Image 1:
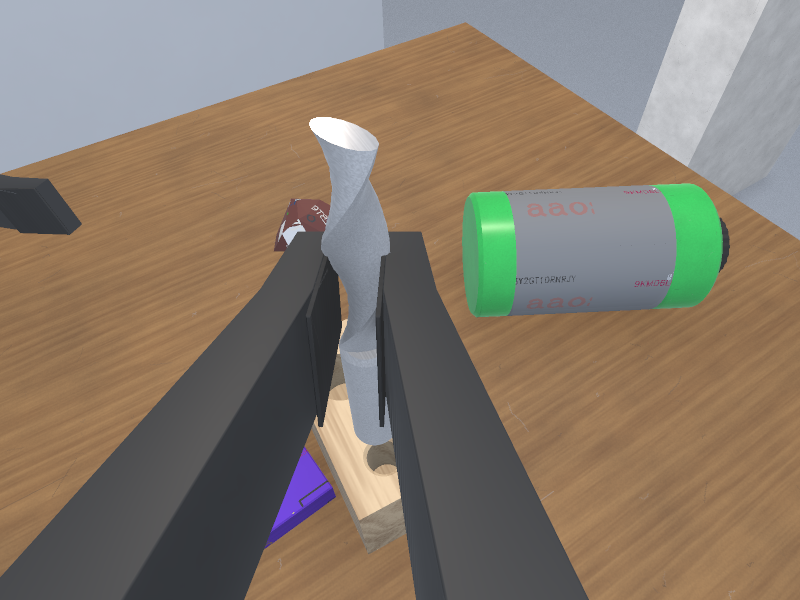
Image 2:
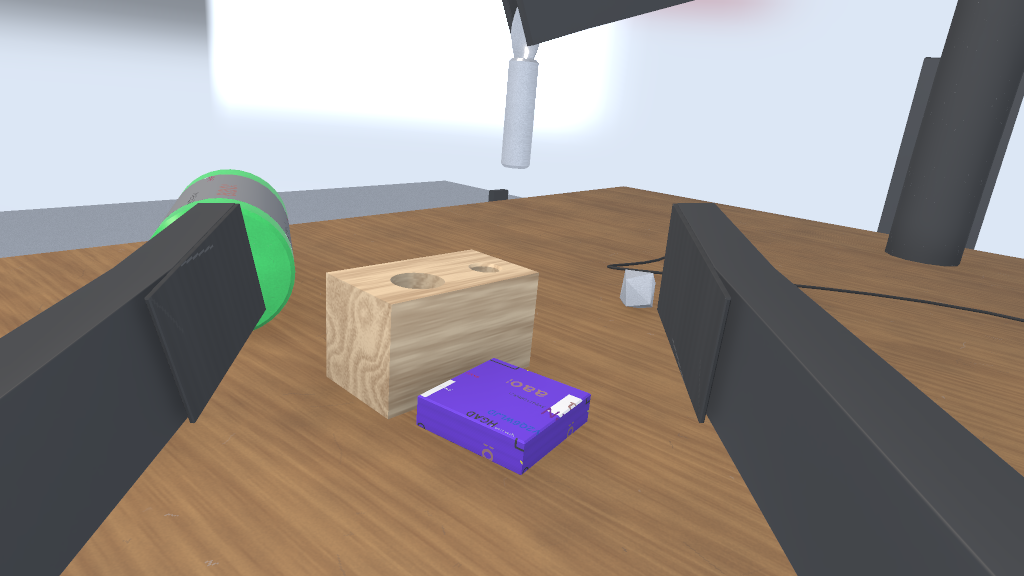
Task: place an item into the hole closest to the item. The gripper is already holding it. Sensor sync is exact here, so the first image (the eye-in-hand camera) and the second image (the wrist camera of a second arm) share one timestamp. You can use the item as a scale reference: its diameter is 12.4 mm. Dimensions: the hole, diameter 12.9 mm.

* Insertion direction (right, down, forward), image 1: [0.01, 0.61, 0.79]
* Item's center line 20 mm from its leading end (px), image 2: [519, 119]
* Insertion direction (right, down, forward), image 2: [-0.09, 0.95, 0.30]
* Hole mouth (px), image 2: [485, 267]
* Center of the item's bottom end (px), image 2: [515, 167]
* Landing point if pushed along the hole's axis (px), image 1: [383, 482]
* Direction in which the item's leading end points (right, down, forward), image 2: [-0.08, 0.95, 0.29]
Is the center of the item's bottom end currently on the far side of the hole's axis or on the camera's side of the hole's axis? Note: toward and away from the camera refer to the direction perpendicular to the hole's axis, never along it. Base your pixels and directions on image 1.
Camera's side
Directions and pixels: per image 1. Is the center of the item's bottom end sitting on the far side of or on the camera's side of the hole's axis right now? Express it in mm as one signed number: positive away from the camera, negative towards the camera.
-9.6
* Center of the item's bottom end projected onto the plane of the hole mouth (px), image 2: [506, 267]
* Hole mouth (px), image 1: [384, 455]
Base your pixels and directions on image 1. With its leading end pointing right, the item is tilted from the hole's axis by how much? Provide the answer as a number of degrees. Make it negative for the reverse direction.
-1
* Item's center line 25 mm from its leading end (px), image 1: [370, 383]
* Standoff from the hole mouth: 45.0 mm
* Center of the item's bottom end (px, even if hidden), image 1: [375, 426]
